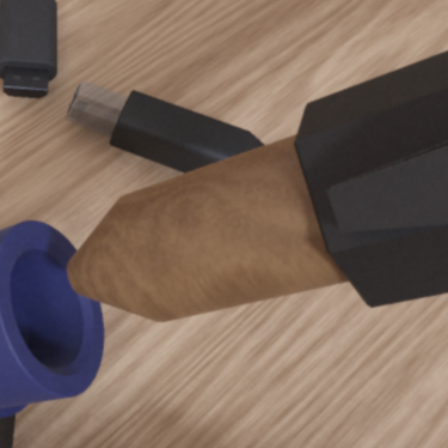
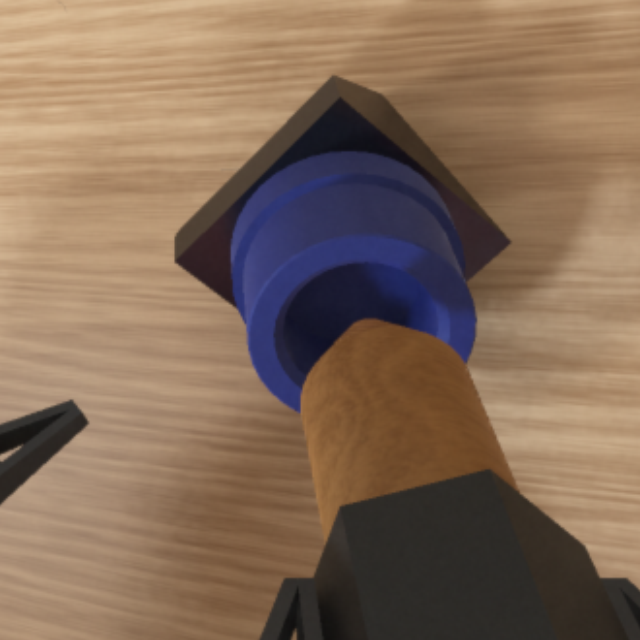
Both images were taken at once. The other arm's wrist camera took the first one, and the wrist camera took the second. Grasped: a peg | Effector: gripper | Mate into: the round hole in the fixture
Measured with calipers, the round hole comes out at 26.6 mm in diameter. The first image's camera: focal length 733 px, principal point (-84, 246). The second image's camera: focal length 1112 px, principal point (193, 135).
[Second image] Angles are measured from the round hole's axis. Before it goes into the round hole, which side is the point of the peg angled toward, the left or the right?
It's angled toward the left.
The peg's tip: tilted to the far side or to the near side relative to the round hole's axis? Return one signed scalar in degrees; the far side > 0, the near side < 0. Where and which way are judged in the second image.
-0.7
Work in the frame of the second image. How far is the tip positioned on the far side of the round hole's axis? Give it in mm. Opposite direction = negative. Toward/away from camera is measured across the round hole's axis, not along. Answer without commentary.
-5
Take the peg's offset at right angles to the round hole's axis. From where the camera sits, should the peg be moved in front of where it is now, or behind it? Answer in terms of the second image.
behind
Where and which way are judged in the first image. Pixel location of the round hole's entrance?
(54, 306)
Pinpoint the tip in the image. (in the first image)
(78, 276)
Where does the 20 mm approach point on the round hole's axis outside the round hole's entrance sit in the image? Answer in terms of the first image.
(137, 284)
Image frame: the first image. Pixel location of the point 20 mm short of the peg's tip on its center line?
(168, 251)
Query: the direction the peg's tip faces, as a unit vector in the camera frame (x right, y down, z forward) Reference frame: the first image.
[-0.71, 0.27, 0.65]
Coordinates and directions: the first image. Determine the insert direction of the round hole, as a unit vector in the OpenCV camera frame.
[-0.69, 0.27, 0.67]
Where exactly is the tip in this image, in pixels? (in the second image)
(368, 339)
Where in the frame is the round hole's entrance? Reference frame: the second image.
(361, 334)
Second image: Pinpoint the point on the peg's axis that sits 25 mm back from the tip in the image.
(399, 443)
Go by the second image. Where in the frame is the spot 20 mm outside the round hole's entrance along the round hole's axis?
(379, 410)
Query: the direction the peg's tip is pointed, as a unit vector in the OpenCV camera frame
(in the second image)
[-0.03, -0.42, 0.91]
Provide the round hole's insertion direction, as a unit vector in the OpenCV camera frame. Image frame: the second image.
[0.00, -0.41, 0.91]
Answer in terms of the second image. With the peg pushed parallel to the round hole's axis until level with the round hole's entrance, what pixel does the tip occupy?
(361, 311)
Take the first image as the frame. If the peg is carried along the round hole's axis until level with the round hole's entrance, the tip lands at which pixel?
(46, 285)
